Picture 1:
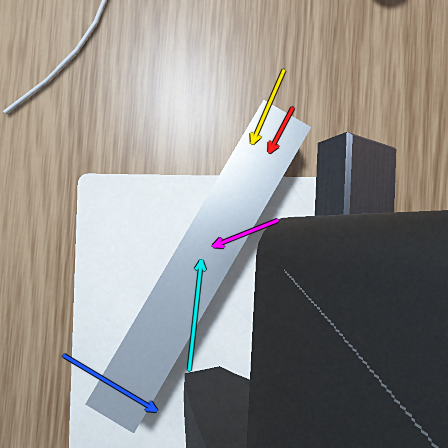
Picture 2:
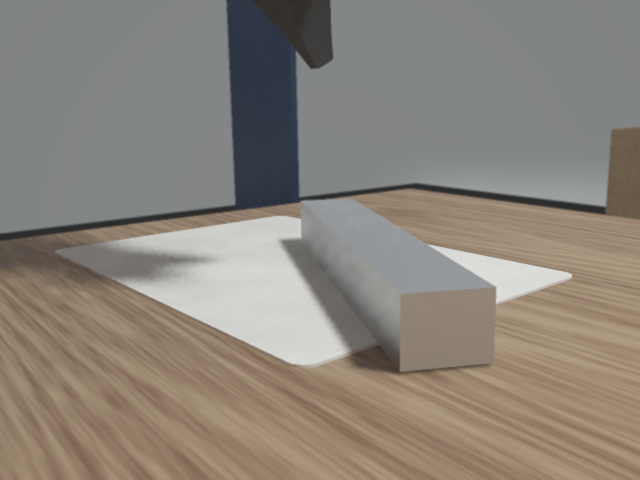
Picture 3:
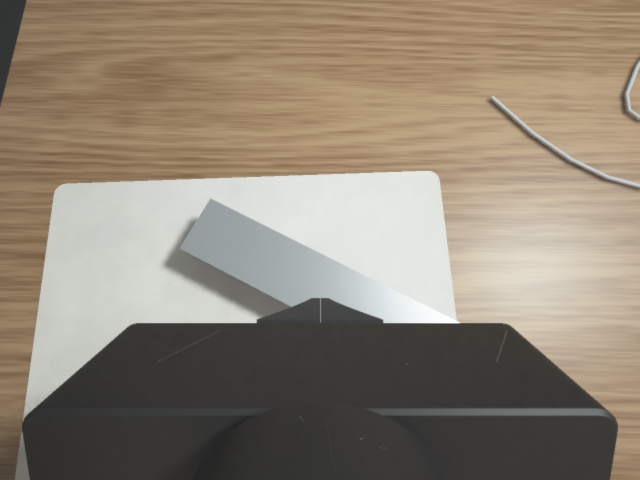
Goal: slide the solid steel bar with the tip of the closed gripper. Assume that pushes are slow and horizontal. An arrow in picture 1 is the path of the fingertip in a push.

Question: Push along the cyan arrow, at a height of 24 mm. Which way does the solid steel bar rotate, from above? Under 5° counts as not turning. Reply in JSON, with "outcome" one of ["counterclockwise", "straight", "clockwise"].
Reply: {"outcome": "clockwise"}
